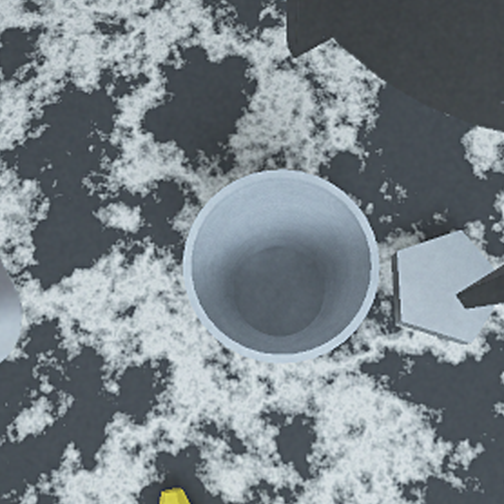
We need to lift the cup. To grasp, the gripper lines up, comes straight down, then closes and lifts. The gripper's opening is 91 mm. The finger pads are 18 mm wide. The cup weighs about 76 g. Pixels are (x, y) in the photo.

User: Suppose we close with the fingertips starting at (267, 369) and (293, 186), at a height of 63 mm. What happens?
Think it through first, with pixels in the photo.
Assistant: Way in: clear.
The fingers overlap it by 31 mm from their tips.
Width at the pads: 85 mm
Once gripped, the pads press on it head-on.
Weight: about 76 g
Center of mass: (279, 280), 1 mm horizontally from the middle of where it's gripped
The pads can hold that.
Answer: It's held firmly, and lifts cleanly.
